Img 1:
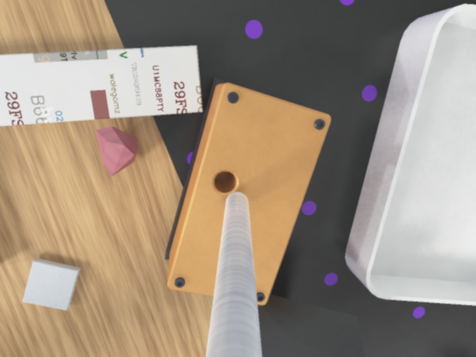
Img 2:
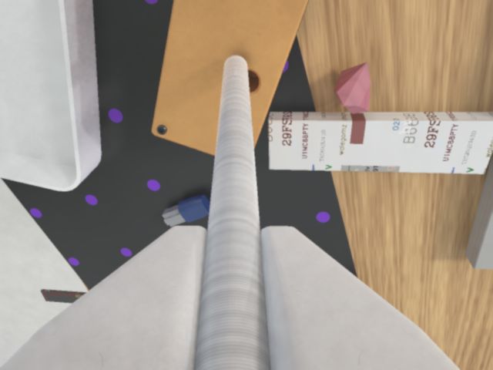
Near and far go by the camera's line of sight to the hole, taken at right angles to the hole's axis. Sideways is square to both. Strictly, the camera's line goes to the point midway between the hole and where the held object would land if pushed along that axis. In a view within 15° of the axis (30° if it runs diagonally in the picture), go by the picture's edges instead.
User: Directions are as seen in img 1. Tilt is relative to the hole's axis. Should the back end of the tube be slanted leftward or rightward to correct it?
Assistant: It should be slanted rightward.
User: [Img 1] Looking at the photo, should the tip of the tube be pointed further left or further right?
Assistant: It should be pointed further left.
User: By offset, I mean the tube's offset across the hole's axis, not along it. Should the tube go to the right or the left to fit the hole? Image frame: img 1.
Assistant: It should go to the left.
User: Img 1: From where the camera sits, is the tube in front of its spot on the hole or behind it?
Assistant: behind
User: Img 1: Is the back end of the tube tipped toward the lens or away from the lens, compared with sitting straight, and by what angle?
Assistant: Toward the lens, 5°
